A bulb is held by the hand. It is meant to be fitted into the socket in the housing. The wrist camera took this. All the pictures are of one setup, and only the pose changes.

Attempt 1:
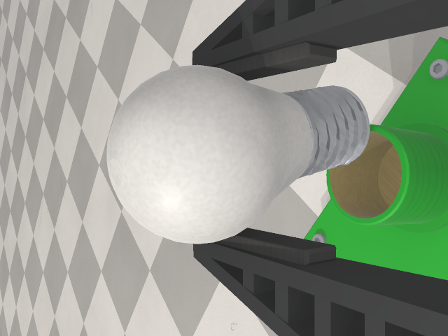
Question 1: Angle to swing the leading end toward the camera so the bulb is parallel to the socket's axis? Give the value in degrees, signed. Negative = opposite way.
2
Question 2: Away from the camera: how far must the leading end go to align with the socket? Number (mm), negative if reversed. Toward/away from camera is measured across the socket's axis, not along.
-4.8
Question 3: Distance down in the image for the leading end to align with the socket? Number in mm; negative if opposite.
9.6
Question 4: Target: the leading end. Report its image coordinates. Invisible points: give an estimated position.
[338, 125]
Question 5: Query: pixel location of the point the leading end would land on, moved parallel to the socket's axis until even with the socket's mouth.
[350, 127]
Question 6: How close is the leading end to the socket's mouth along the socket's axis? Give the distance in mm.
3.9 mm

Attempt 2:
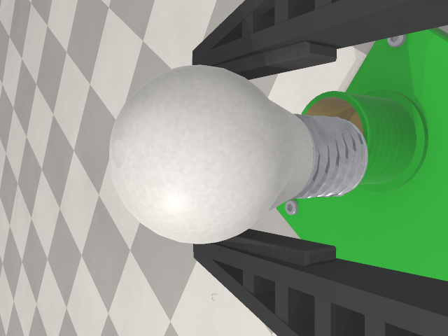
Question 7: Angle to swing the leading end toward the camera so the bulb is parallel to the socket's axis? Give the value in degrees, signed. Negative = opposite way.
0
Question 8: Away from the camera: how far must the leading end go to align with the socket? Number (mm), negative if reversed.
4.2
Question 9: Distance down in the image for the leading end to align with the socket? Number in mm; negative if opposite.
-4.0
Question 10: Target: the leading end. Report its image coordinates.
[336, 156]
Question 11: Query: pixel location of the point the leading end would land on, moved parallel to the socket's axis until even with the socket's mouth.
[342, 157]
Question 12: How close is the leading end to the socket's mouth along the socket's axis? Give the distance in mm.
2.2 mm

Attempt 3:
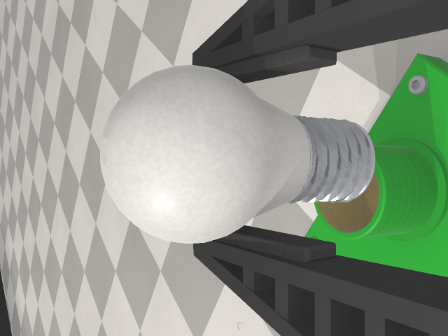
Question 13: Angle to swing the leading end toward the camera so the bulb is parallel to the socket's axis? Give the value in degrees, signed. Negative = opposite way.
-2
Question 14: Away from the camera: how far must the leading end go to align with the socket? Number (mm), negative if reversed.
4.8
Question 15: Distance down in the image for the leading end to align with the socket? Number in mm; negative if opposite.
6.4
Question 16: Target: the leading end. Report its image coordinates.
[345, 161]
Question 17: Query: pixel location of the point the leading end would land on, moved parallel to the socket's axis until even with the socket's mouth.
[361, 161]
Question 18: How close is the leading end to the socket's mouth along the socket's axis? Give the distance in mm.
4.9 mm

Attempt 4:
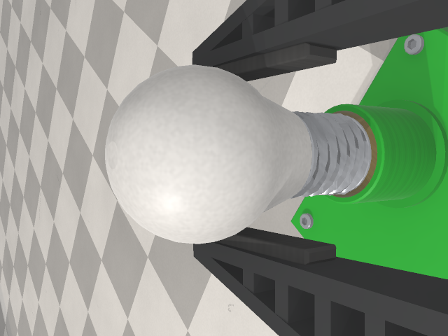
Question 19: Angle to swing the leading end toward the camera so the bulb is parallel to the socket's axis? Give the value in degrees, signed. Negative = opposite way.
0
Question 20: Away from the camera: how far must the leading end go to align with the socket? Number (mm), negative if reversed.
0.0
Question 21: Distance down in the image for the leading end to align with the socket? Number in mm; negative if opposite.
0.0
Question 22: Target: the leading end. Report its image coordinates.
[340, 154]
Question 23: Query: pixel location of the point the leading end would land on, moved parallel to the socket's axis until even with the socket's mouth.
[341, 154]
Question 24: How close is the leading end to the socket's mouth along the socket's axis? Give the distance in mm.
0.2 mm

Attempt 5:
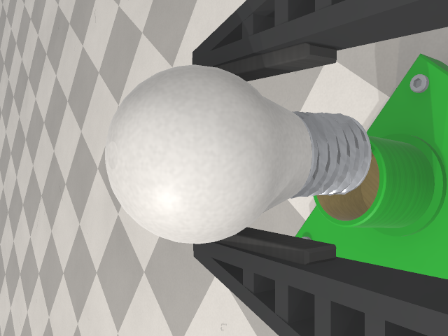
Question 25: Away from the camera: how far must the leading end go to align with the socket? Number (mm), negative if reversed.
3.0
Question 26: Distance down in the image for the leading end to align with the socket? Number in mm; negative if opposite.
5.3
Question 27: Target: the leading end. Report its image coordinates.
[340, 154]
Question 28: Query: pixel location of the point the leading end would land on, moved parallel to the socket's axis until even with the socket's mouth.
[358, 156]
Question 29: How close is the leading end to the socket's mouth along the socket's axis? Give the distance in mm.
5.8 mm

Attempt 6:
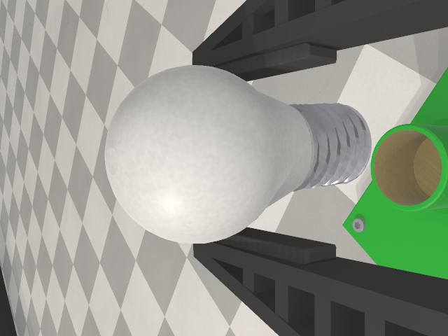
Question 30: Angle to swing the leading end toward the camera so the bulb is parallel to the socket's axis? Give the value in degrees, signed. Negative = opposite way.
0
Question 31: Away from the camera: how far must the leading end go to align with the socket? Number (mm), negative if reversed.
0.7
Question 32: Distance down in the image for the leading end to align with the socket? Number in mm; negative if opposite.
5.5
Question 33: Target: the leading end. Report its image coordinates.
[340, 143]
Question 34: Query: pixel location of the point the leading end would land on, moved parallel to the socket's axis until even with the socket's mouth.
[408, 144]
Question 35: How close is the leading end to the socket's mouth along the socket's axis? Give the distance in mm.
23.6 mm

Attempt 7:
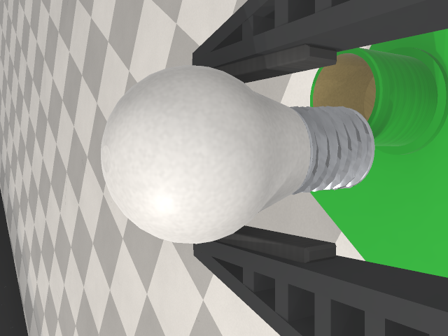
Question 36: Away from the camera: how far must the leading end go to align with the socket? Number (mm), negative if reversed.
4.7
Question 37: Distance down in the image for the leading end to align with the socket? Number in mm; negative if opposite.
-10.6
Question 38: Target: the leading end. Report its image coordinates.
[344, 147]
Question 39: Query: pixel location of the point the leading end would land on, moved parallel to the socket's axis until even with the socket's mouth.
[354, 147]
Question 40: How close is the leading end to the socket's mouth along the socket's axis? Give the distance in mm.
2.8 mm
